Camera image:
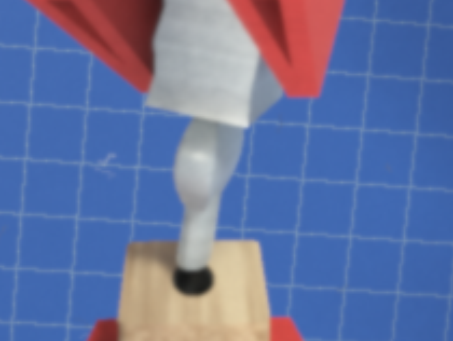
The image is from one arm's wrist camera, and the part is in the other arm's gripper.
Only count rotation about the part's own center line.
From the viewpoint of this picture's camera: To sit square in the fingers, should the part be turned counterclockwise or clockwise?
Clockwise
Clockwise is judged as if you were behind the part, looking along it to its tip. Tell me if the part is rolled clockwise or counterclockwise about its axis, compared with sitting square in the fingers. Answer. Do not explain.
Counterclockwise
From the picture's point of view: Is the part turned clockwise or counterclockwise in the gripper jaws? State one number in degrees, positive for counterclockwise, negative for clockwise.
11.1
